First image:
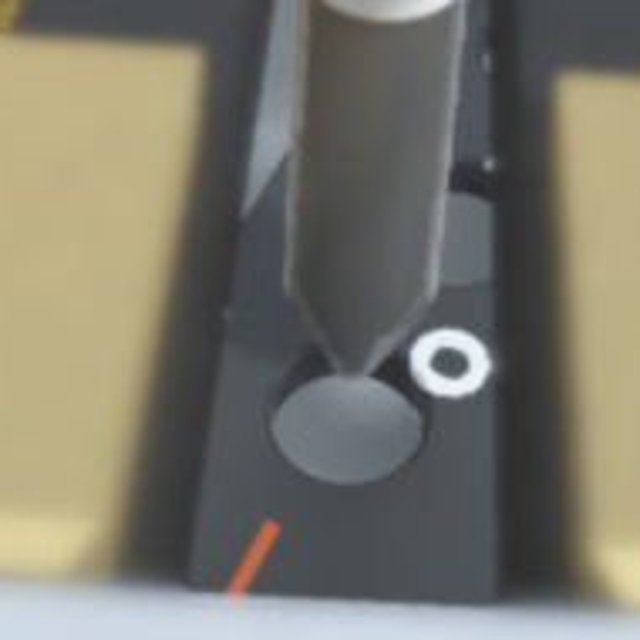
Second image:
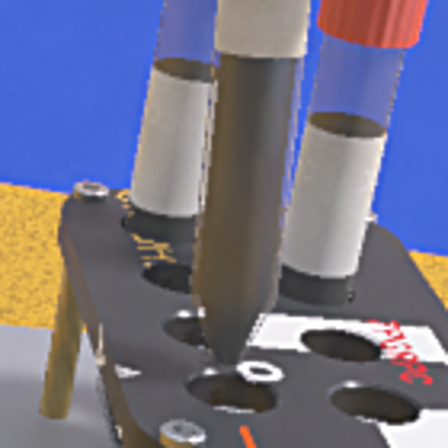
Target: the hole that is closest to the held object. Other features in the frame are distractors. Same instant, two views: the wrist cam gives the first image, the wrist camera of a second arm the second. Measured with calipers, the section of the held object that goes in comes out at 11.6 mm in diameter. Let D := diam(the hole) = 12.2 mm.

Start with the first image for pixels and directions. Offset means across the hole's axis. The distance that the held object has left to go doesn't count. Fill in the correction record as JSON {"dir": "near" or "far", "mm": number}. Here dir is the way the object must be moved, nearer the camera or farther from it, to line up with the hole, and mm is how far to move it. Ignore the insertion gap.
{"dir": "near", "mm": 3}
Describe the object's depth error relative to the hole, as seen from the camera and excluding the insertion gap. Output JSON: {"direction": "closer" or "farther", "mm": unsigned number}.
{"direction": "farther", "mm": 3}
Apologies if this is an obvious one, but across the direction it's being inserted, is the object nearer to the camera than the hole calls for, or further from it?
further
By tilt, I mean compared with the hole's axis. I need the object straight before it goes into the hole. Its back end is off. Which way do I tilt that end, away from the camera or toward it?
Toward the camera.
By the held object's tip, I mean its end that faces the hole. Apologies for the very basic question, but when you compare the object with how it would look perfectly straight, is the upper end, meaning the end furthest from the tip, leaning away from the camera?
Yes
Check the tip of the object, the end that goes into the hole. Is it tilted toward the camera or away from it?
Toward the camera
